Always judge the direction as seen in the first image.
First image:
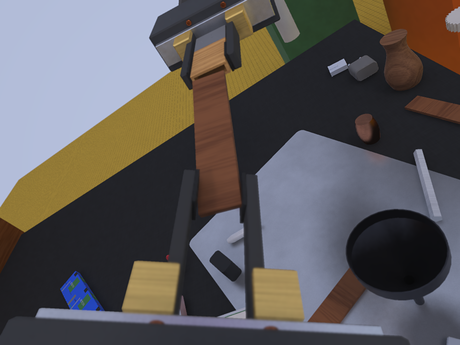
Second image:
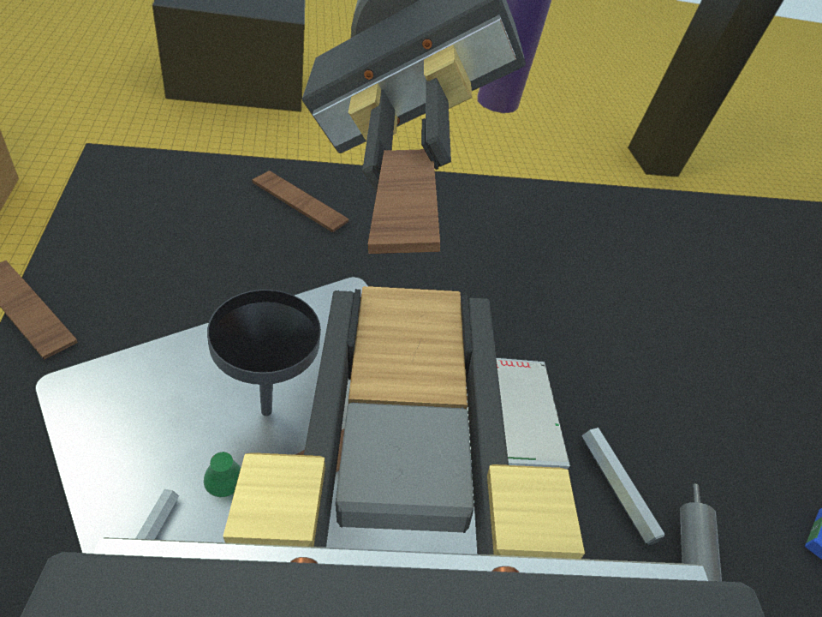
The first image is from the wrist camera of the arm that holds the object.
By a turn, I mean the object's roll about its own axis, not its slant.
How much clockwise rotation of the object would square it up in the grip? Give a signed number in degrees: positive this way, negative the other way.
24
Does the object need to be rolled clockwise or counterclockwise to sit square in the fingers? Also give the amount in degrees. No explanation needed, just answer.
clockwise, 24°
